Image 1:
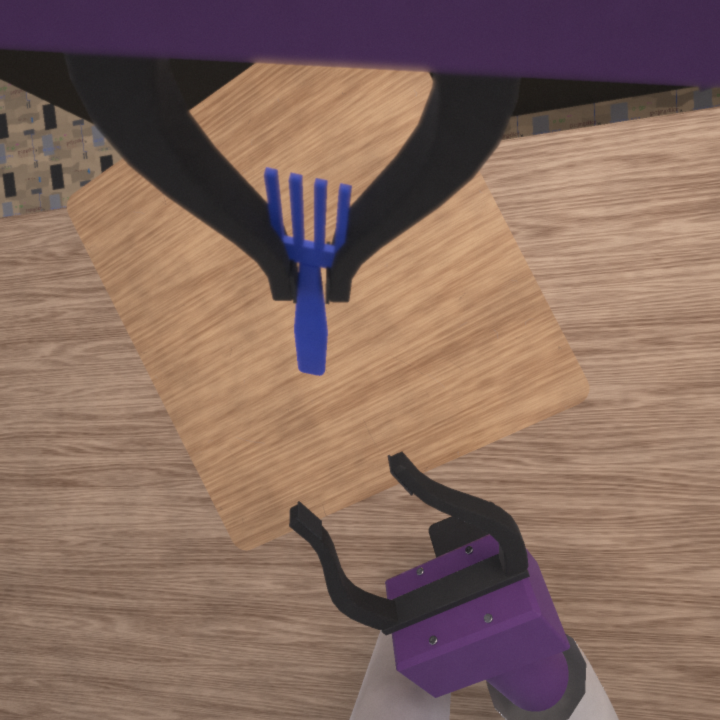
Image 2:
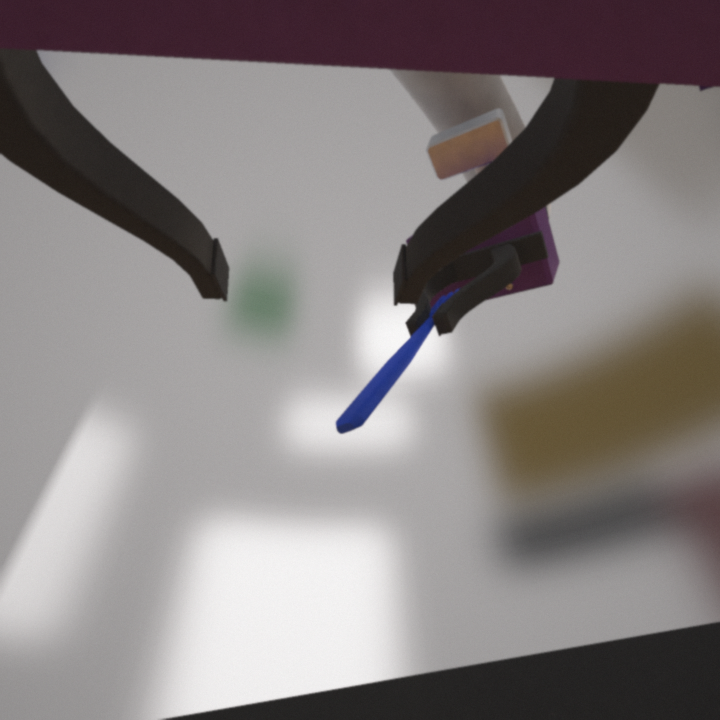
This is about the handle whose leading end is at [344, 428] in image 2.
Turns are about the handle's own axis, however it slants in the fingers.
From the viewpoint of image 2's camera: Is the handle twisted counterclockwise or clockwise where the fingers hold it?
counterclockwise
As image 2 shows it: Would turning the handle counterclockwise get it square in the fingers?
no
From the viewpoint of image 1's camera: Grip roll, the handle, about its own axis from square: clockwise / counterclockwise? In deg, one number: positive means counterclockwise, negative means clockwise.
-10.8
